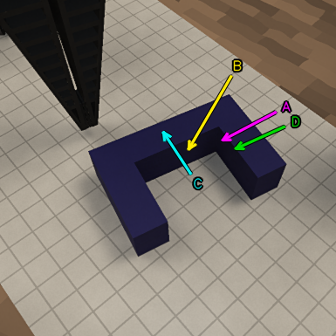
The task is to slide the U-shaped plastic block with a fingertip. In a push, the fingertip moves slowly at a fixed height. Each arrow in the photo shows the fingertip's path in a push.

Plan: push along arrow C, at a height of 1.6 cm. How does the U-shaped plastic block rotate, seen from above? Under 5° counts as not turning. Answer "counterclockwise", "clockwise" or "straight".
straight

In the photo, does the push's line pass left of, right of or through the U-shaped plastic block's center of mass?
Through it

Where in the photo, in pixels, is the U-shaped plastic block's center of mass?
(181, 162)

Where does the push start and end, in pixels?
From (190, 173) to (163, 132)
